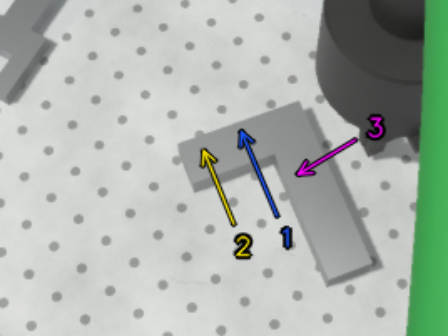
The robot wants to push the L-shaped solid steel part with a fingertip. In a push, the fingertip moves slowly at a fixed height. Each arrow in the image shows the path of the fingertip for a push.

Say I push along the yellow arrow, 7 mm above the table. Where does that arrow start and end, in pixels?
From (233, 224) to (203, 150)

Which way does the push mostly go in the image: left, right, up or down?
up

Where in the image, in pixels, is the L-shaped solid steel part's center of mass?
(284, 179)

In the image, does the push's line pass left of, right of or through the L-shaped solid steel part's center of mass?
Left of it

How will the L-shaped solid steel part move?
It slides, and turns clockwise by about 20° (seen from above).
